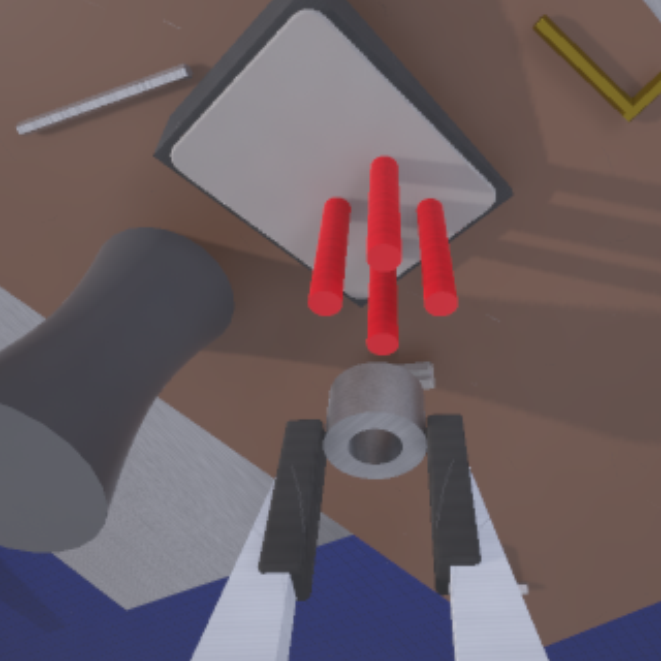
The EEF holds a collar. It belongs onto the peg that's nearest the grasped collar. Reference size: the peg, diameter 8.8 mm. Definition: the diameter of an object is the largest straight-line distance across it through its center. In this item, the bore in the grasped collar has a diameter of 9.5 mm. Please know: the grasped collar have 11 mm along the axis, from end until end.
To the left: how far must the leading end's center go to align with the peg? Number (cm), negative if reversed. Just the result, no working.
-0.1
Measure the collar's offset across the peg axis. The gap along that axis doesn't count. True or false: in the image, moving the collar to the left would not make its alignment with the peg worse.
False
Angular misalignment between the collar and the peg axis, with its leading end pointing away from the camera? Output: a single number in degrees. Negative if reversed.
4
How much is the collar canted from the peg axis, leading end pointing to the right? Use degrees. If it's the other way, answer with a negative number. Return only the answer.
1
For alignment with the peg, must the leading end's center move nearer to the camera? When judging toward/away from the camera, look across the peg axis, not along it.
yes
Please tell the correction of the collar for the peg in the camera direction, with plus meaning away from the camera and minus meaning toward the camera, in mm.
-2 mm
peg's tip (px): (384, 258)
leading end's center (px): (376, 395)
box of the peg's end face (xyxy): [366, 244, 401, 271]
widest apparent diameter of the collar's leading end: 94 px
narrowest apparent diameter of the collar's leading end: 65 px
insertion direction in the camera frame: [-0.03, -0.58, 0.81]
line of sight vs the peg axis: 38°
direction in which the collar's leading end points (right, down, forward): [-0.02, -0.53, 0.85]
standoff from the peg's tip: 4.0 cm
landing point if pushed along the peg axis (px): (378, 264)
